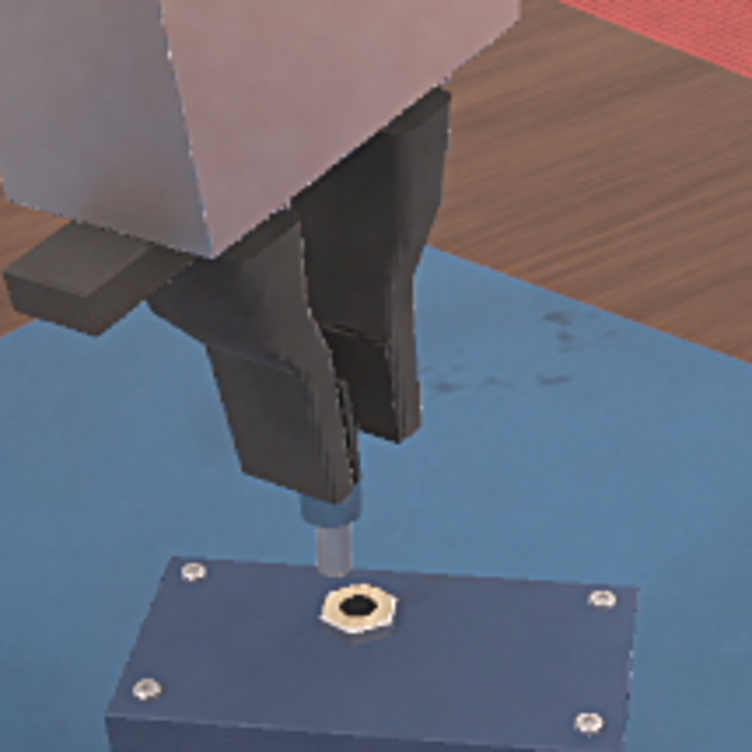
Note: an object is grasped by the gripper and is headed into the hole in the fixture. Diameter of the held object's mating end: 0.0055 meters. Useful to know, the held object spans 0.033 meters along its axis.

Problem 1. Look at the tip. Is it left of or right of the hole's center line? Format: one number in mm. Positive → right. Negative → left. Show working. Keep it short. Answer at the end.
Tip at (335, 570), hole at (358, 606)
Gap along the axis ≈ 9.8 mm
Pushed straight in, it lands at (339, 621)
Its miss has a component of 20.0 px left
Scale that way ≈ 6.28 px/mm
Offset = 20.0 / 6.28 = 3.2 mm
So: -3.2
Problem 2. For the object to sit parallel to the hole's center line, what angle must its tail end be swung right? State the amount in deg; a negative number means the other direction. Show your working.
Tip at (335, 570)
10 mm back along its center line: (331, 516)
If it were straight, that would be at (331, 516)
The difference has a component of 0.0 px right
At about 6.64 px/mm, that's 0.0 / 6.64 = 0.0 mm
Its tail end leans asin(0.0 / 10) = 0° that way
So: 0
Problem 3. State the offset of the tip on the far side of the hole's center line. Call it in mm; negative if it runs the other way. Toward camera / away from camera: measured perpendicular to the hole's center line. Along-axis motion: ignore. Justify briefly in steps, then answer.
Tip at (335, 570), hole at (358, 606)
Gap along the axis ≈ 9.8 mm
Pushed straight in, it lands at (339, 621)
Its miss has a component of 13.6 px closer to the camera
Scale that way ≈ 3.82 px/mm
Offset = 13.6 / 3.82 = 3.6 mm
So: -3.6
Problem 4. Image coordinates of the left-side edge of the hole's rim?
(339, 607)
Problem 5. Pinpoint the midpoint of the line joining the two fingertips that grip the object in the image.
(332, 446)
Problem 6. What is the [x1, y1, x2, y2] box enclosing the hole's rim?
[339, 594, 377, 618]
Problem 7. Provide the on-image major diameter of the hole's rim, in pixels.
38 px
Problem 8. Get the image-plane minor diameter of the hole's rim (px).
23 px
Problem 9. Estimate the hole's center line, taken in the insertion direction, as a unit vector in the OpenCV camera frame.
[0.02, 0.72, 0.70]
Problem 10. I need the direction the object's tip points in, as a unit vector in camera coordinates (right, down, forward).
[0.02, 0.72, 0.70]
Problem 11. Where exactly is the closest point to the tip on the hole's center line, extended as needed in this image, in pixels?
(355, 555)
